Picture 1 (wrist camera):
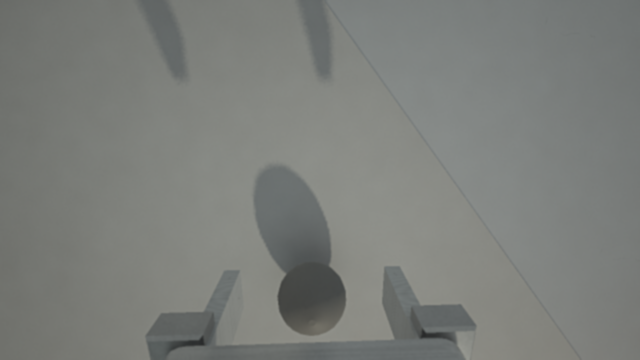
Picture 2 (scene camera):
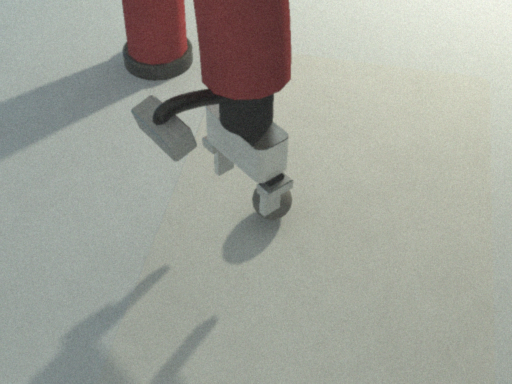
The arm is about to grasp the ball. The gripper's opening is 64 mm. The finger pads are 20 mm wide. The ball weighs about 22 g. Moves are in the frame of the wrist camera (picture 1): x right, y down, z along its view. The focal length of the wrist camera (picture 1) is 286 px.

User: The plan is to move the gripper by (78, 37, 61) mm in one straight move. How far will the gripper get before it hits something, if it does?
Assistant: About 36 mm
